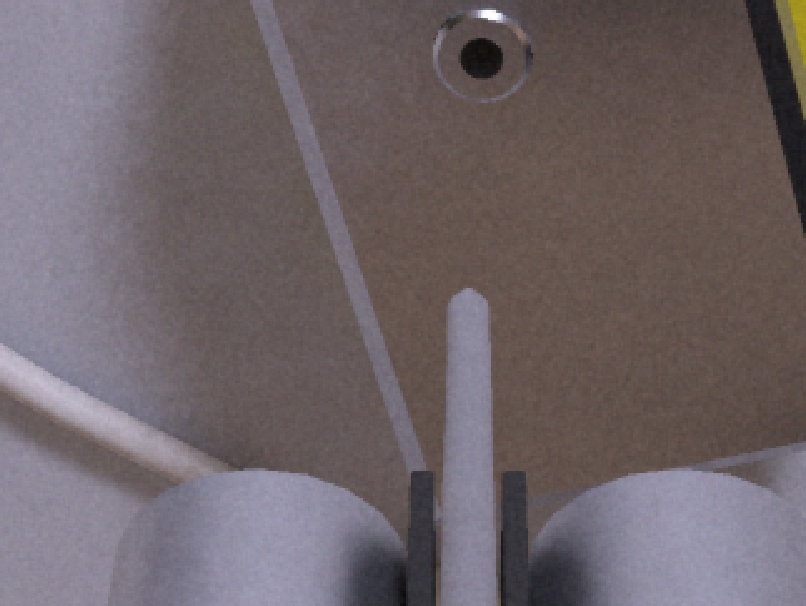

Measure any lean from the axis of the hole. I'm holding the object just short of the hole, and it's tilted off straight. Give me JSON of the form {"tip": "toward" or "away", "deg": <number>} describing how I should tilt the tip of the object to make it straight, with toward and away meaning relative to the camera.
{"tip": "toward", "deg": 9.0}

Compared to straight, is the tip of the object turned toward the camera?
No

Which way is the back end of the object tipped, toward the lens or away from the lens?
Toward the lens

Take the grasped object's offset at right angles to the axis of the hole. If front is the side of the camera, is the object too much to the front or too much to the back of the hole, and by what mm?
Too much to the back, 3 mm.

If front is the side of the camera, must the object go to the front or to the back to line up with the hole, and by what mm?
To the front, 3 mm.

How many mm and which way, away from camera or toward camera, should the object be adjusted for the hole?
3 mm toward the camera.

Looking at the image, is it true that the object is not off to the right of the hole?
No

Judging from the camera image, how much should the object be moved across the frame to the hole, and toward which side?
2 mm toward the left

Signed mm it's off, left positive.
-2 mm

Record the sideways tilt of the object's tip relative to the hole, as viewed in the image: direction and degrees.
Left, 2.8°

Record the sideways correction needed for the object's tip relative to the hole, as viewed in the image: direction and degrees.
Right, 2.8°

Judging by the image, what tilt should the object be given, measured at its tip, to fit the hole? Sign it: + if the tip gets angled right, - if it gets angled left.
2.8°
